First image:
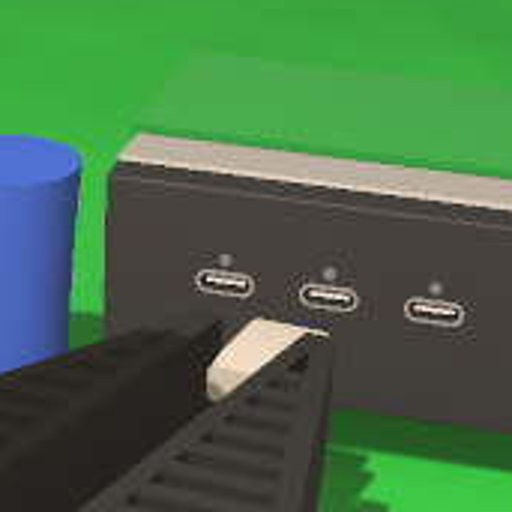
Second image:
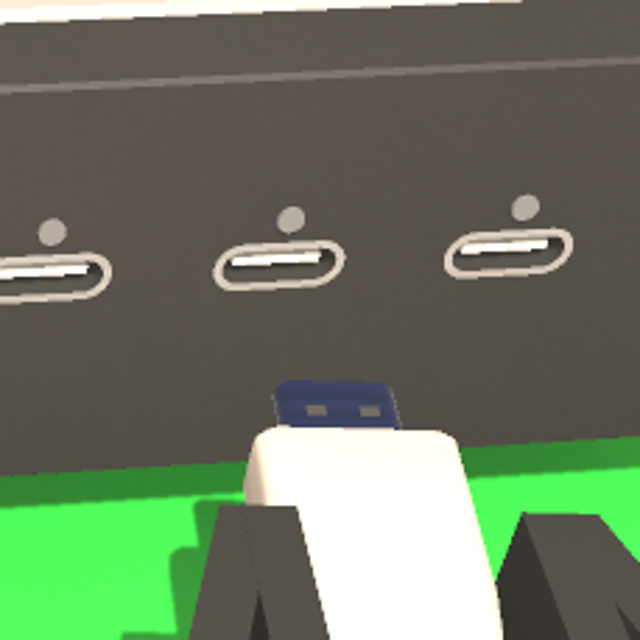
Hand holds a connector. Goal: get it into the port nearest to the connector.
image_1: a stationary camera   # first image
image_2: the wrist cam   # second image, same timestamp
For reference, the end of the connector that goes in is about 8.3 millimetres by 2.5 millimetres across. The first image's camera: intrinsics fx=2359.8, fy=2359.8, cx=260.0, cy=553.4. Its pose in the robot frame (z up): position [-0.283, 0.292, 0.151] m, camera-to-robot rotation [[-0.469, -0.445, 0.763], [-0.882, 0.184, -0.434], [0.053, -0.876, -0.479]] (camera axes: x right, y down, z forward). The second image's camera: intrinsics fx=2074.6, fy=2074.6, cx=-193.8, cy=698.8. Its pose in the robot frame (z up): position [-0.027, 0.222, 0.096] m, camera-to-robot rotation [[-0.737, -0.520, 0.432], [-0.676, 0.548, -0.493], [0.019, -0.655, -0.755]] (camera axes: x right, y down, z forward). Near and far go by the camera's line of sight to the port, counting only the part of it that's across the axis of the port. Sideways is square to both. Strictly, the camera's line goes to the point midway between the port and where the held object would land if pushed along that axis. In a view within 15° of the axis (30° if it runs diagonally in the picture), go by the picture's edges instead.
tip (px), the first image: [306, 326]
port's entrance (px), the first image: [328, 297]
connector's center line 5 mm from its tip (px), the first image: [295, 337]
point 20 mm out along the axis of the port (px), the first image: [303, 343]
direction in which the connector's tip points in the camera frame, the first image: [0.35, -0.43, 0.83]
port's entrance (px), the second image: [279, 265]
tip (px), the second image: [332, 392]
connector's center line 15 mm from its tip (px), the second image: [365, 544]
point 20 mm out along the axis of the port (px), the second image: [354, 444]
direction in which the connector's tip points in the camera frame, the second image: [0.02, -0.76, 0.66]
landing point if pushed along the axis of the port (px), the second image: [274, 255]
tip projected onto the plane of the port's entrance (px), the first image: [325, 291]
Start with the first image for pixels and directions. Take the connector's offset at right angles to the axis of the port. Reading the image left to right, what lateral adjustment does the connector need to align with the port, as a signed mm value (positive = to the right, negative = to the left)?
+1 mm
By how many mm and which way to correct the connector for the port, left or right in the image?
1 mm right
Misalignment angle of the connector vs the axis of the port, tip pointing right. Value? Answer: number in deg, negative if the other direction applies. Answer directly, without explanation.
7
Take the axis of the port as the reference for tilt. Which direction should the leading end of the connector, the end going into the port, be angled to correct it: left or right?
left
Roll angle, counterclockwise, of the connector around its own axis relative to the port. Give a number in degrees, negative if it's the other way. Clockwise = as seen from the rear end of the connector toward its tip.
0
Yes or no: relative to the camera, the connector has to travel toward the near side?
No
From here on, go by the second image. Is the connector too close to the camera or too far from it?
Too close
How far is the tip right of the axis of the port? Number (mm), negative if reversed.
0
